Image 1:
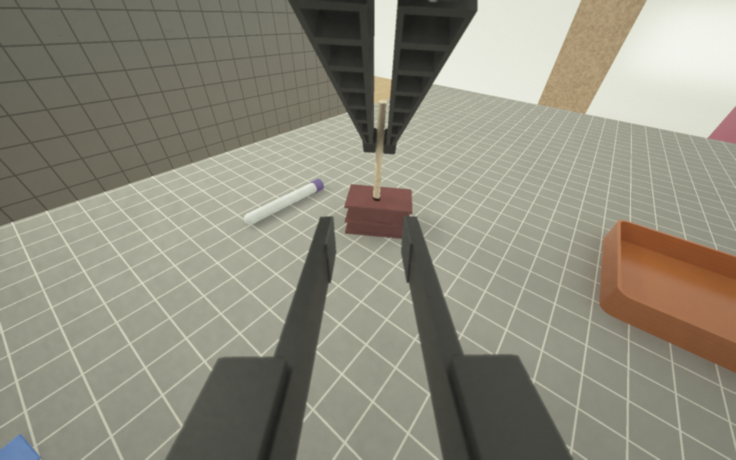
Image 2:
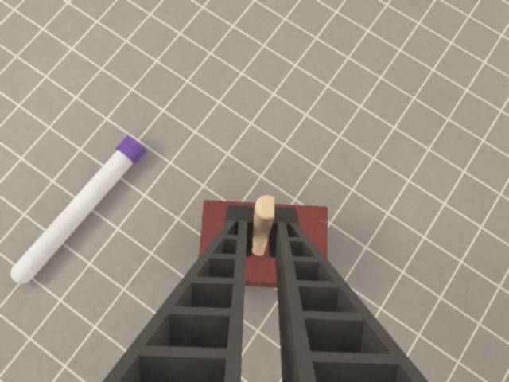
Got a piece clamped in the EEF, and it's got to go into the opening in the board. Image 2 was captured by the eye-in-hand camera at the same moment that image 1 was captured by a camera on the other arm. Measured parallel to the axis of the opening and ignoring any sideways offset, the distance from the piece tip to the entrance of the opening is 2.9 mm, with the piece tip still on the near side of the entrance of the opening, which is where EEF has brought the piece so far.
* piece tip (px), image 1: (377, 196)
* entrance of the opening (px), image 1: (377, 198)
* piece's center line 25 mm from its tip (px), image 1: (378, 172)
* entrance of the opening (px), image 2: (259, 247)
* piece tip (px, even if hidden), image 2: (259, 248)
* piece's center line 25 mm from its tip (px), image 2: (261, 238)
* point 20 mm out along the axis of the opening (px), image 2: (260, 240)
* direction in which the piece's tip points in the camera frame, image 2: [-0.02, 0.27, 0.96]
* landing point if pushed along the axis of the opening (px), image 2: (259, 249)
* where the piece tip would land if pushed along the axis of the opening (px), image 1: (377, 198)
